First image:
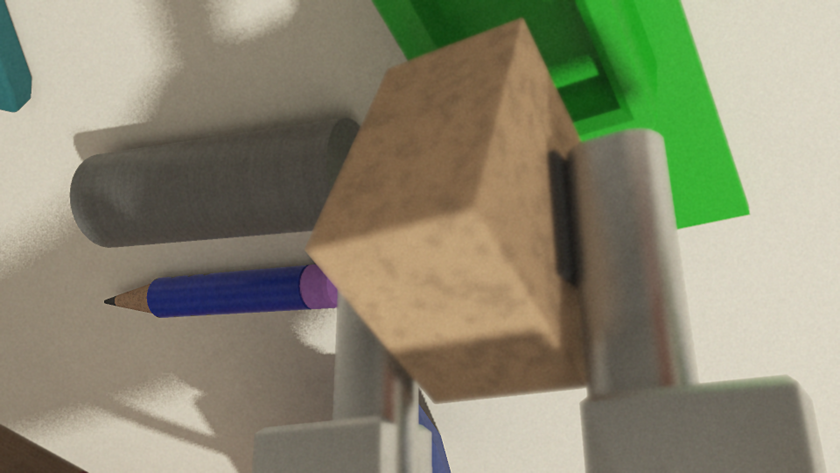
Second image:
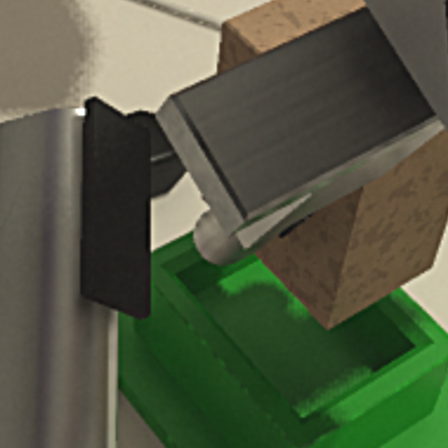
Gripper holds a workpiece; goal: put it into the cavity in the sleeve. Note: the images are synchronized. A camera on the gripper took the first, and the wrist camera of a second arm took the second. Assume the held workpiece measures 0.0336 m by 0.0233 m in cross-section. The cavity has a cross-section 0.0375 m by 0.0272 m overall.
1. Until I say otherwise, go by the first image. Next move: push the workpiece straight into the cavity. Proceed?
Yes. It's lined up and straight, so push it straight in.
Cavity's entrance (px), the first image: (513, 56)
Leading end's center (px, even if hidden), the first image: (498, 128)
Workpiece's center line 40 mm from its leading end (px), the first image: (451, 317)
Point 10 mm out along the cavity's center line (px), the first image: (505, 87)
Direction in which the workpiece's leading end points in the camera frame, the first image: [0.22, -0.70, 0.68]
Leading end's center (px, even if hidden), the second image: (314, 233)
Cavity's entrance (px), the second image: (295, 303)
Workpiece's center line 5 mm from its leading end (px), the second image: (318, 214)
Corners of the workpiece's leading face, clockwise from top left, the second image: (204, 200), (303, 149), (428, 268), (326, 328)
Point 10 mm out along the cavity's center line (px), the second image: (302, 268)
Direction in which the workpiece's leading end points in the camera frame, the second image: [-0.06, 0.68, 0.73]
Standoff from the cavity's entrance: 20 mm
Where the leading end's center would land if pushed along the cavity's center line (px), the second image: (298, 306)
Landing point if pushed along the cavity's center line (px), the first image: (515, 60)
